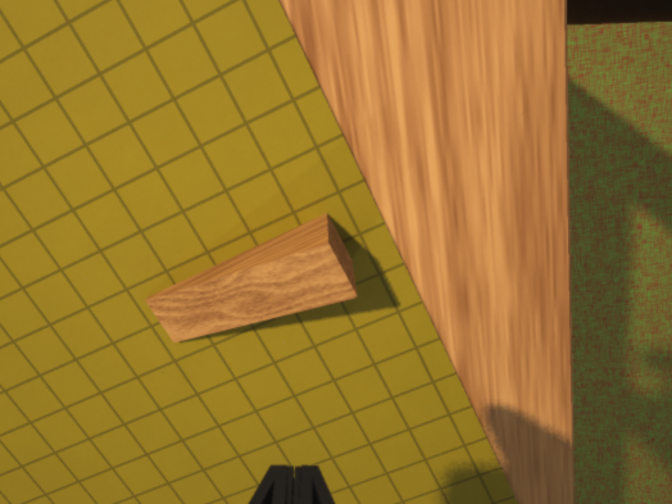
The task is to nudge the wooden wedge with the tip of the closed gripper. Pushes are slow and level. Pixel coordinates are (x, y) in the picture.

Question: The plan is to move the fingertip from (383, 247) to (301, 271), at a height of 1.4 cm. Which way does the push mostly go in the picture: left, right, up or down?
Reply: left

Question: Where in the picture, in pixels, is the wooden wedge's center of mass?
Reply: (270, 279)

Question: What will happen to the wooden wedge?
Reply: It slides along with almost no turn.
